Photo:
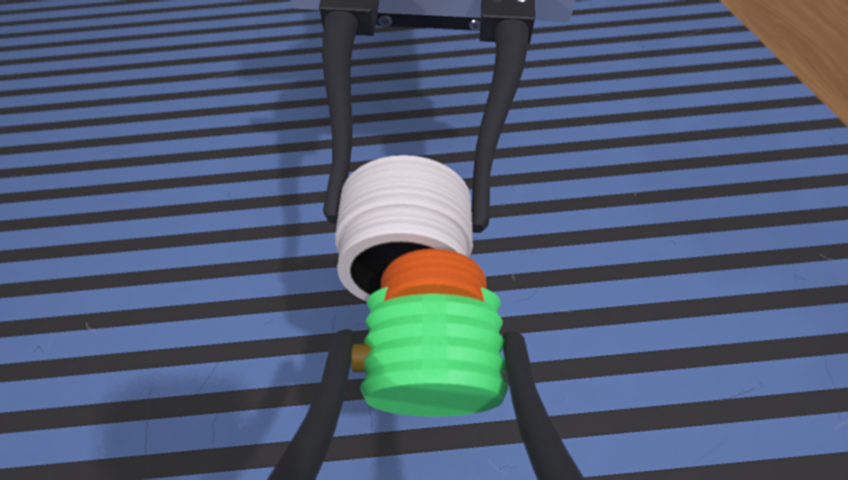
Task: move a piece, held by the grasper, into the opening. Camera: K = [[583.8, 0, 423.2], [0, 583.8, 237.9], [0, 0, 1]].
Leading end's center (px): [433, 278]
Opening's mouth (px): [402, 274]
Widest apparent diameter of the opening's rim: 106 px
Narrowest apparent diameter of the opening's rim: 61 px
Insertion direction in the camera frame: [0.01, -0.78, 0.63]
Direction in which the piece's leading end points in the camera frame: [0.01, -0.78, 0.62]
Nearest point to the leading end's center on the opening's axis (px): [402, 278]
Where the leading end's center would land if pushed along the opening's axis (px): [433, 274]
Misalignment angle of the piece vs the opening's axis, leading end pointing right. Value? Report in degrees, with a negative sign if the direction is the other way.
0
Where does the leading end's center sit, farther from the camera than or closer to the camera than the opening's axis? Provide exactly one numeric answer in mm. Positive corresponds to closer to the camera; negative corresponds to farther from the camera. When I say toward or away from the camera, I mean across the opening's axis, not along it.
0.2
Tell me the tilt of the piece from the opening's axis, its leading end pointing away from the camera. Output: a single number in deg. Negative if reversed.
0
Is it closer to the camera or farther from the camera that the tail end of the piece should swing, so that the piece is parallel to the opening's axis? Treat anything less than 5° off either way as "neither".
neither
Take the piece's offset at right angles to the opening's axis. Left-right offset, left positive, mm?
-7.5 mm
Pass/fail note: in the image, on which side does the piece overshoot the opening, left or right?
Right
